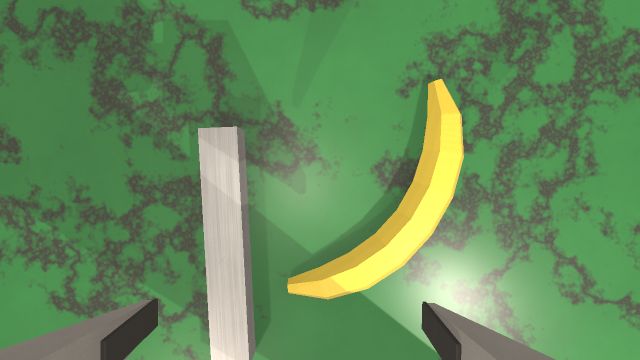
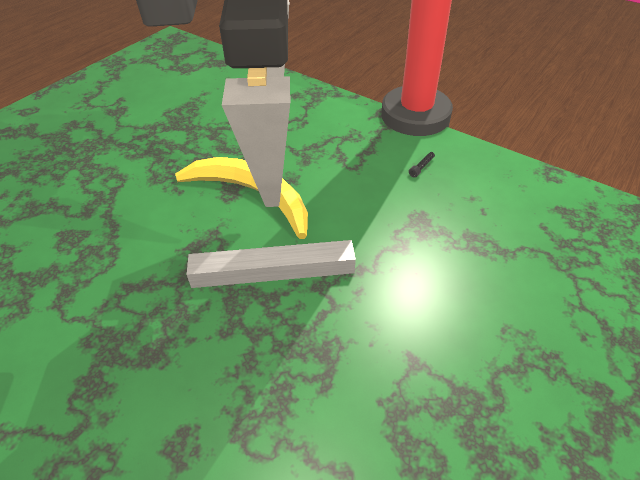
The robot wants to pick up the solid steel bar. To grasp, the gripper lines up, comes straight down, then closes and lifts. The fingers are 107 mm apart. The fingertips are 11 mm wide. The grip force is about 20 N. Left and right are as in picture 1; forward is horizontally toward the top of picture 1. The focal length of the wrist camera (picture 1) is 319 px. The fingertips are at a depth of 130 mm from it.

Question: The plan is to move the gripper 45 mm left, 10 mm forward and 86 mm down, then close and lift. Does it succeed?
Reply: Yes
